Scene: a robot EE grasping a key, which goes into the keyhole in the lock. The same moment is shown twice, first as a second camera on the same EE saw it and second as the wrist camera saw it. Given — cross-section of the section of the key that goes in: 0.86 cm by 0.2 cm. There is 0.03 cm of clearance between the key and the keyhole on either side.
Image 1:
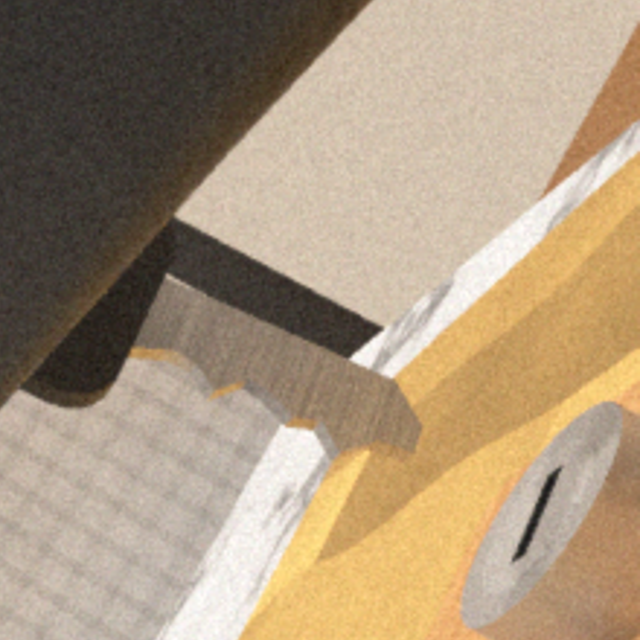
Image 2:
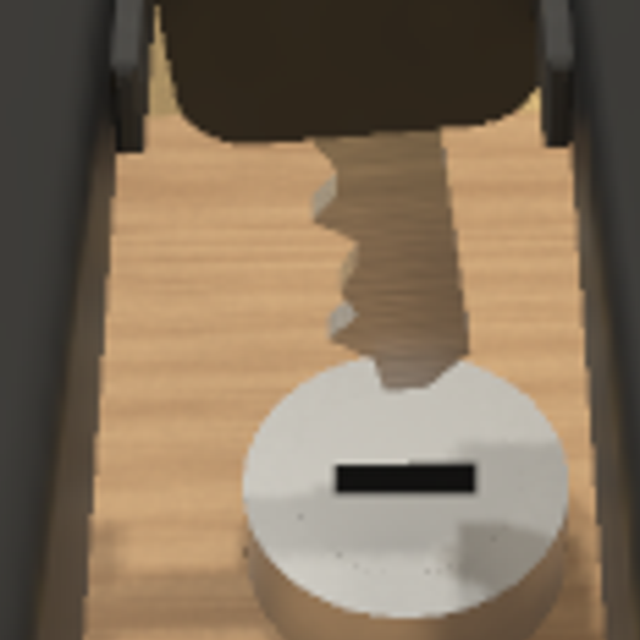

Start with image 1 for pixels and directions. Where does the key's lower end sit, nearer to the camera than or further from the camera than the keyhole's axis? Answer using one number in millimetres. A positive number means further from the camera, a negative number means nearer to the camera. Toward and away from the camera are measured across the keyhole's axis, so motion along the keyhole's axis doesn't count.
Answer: -0.1
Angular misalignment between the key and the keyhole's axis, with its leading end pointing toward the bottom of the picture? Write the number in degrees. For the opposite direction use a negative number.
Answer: -4.7
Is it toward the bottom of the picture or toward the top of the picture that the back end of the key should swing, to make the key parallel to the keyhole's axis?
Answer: Up
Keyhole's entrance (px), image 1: [537, 514]
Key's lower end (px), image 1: [413, 444]
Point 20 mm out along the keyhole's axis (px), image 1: [296, 381]
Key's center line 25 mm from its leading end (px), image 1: [118, 309]
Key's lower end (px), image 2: [405, 377]
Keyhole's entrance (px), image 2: [406, 479]
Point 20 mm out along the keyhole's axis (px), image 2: [404, 268]
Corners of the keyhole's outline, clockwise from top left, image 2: [334, 465], [476, 463], [478, 494], [334, 496]
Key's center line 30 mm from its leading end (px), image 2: [350, 26]
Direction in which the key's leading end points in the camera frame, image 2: [0.10, 0.80, 0.60]
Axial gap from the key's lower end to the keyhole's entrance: 10.1 mm
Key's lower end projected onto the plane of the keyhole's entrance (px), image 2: [406, 481]
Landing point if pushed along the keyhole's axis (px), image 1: [538, 513]
